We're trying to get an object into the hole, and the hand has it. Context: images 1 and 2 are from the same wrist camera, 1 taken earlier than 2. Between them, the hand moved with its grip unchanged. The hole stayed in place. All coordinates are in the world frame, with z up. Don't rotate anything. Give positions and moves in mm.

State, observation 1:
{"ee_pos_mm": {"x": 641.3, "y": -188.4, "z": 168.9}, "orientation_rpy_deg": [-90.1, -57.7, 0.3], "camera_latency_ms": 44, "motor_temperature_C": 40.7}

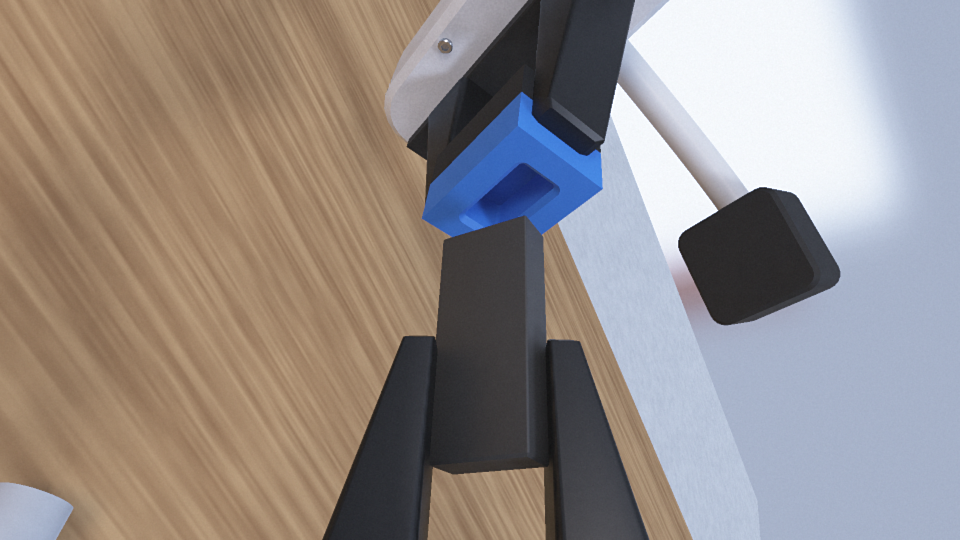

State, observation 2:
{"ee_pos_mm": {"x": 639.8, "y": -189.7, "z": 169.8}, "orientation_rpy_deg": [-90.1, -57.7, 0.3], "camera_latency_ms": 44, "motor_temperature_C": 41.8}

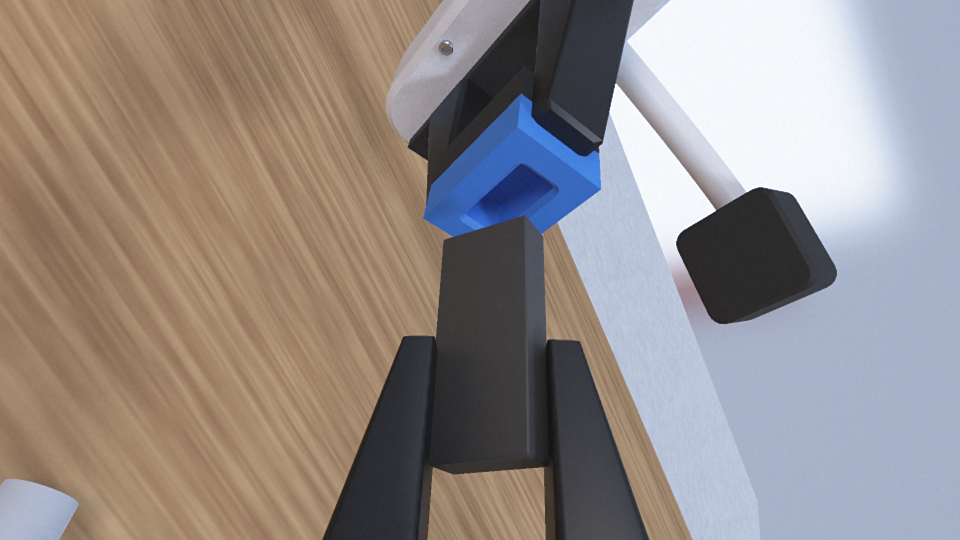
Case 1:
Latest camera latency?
44 ms
